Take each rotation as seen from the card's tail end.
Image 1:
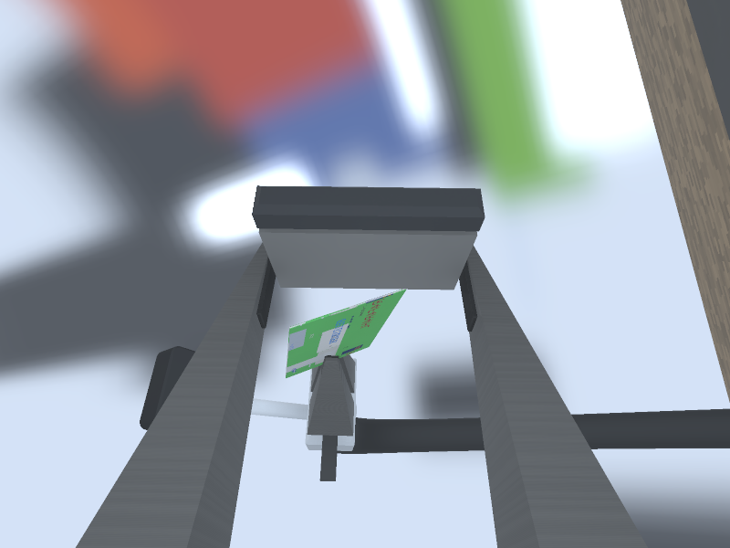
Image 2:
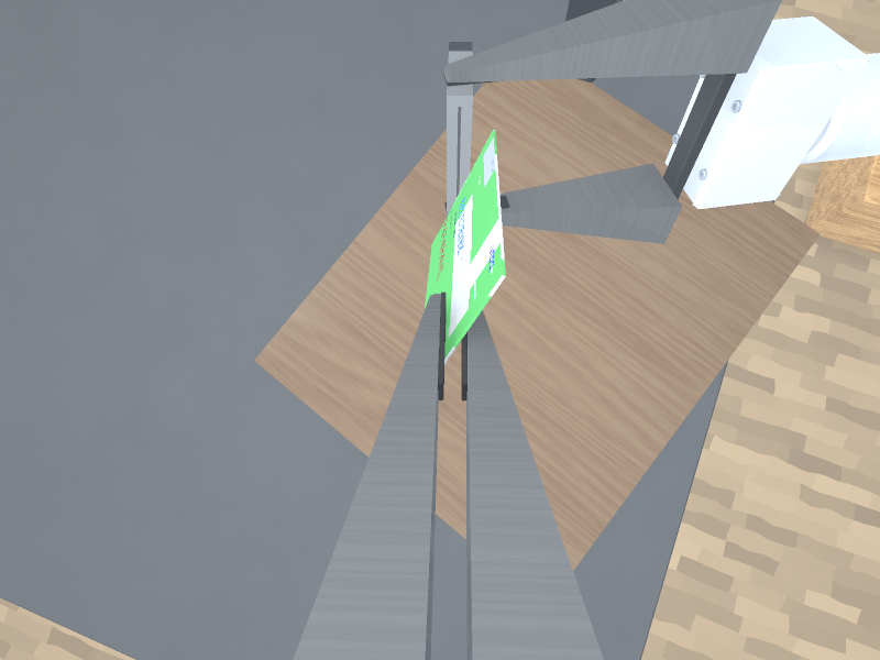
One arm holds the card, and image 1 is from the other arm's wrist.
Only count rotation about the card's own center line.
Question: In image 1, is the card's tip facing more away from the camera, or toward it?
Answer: Toward

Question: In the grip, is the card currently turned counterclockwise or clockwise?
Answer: Clockwise
